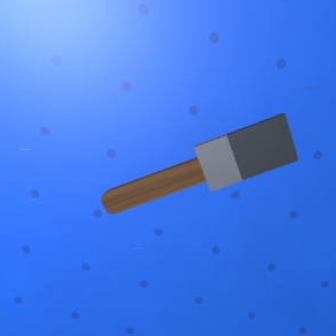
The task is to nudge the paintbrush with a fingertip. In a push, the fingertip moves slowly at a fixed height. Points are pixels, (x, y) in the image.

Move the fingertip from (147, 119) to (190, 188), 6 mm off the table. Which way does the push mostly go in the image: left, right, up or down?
down

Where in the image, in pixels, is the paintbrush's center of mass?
(207, 167)

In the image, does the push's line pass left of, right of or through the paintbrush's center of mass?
Left of it

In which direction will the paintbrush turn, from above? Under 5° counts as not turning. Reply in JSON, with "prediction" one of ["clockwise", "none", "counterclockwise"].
{"prediction": "counterclockwise"}
